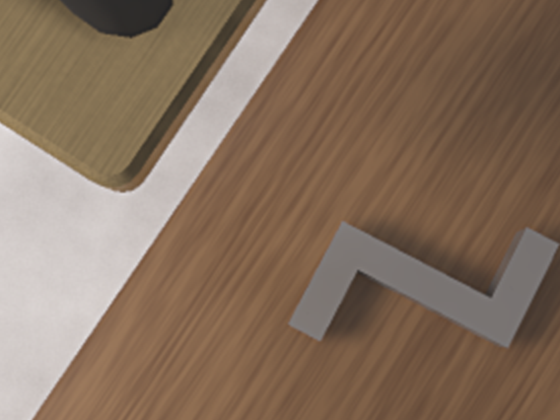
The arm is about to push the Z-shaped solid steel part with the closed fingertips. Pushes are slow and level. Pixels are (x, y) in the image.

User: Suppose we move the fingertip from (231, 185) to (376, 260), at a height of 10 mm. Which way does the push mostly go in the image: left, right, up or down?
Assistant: right

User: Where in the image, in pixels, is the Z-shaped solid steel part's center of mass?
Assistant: (421, 284)

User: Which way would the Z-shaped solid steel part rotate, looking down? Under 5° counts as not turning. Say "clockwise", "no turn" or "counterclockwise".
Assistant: no turn
